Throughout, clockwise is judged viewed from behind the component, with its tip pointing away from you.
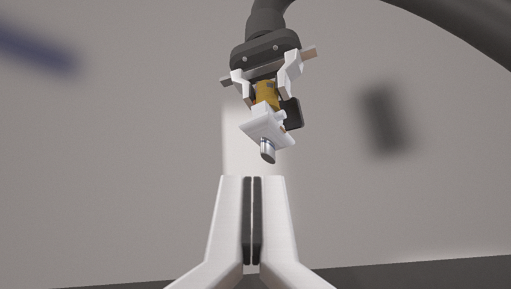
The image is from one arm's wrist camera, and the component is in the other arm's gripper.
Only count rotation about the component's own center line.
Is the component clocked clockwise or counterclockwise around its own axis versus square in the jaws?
clockwise
